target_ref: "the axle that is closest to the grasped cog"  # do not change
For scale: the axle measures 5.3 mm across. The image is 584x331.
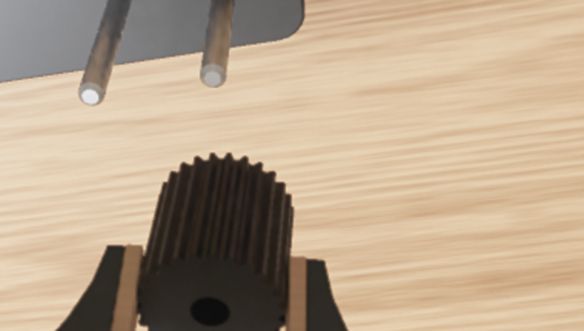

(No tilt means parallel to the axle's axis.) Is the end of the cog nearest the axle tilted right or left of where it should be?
right
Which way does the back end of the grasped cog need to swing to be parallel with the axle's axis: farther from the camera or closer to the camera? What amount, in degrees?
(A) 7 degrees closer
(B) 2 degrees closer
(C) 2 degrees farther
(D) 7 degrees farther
B
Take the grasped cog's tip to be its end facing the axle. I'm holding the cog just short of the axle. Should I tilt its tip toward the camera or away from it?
Away from the camera.
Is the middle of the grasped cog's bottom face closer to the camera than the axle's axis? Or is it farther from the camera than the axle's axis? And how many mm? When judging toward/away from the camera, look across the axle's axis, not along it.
Closer, 6 mm
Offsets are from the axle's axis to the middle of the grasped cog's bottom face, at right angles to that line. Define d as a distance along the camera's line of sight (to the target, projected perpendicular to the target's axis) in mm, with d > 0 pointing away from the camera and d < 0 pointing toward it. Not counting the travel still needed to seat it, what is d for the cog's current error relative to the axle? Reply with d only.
-6
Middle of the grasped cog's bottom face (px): (226, 208)
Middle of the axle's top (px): (212, 78)
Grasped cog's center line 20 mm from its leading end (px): (212, 296)
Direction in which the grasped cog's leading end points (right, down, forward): [0.04, -0.66, 0.75]
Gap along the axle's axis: 50 mm
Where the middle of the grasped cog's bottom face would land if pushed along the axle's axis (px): (239, 54)
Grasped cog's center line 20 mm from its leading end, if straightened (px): (218, 293)
